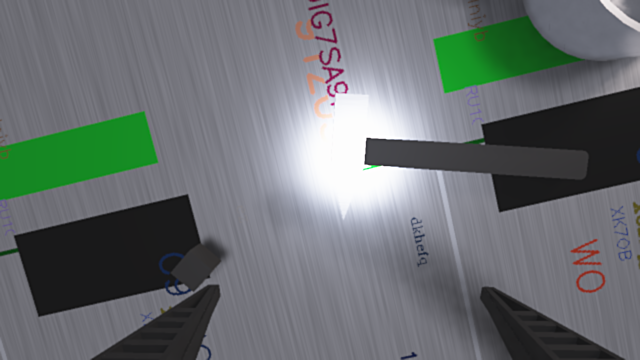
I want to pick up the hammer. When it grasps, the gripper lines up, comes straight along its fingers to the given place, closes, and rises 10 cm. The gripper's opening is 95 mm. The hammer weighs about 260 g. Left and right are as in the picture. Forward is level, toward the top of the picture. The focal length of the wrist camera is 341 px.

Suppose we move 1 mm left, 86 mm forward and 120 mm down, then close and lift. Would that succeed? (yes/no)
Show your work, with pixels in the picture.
Open fingertips: [269, 102] and [406, 102]
Their height above the table: 5 mm
Way in: clear.
The fingers overlap it by 17 mm from their tips.
Width at the pads: 21 mm
Once gripped, the pads press on it head-on.
Weight: about 260 g
Center of mass: [360, 147]
The pads can hold that.
Answer: yes
